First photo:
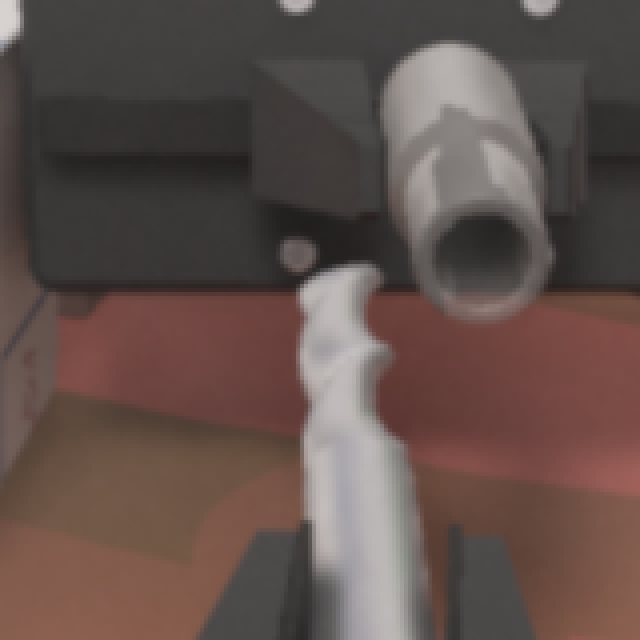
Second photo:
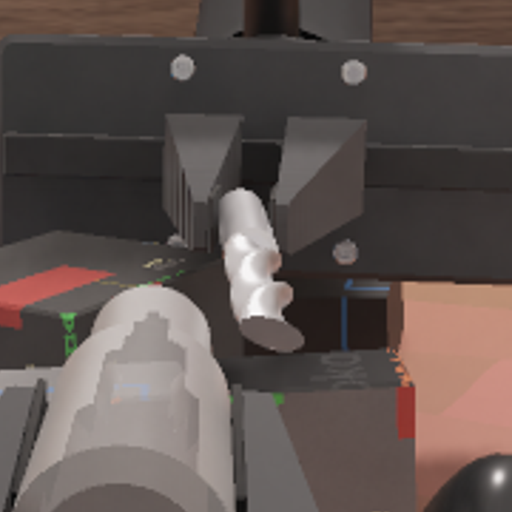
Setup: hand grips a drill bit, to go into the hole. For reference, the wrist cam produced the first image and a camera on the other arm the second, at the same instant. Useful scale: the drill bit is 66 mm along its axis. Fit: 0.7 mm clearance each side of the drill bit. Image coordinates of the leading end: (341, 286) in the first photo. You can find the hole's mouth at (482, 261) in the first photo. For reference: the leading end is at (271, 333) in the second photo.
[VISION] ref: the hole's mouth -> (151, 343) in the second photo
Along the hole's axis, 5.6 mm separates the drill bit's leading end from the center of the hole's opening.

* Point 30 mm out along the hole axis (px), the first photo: (513, 401)
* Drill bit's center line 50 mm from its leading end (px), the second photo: (245, 234)
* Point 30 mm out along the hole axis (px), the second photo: (160, 272)
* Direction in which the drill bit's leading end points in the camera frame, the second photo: [0.02, 0.25, -0.97]
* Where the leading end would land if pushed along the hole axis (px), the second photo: (274, 348)
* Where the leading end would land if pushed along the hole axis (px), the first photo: (340, 264)
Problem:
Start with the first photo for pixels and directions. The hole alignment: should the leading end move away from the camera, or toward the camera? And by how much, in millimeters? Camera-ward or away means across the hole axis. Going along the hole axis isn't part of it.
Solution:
Away, 1.2 mm
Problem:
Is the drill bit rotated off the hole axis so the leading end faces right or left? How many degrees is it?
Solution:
Left, 1°
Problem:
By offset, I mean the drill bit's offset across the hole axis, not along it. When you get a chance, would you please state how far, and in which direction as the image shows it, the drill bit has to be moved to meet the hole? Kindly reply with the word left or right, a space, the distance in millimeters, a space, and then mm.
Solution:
right 11.6 mm
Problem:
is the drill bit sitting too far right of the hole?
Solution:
no
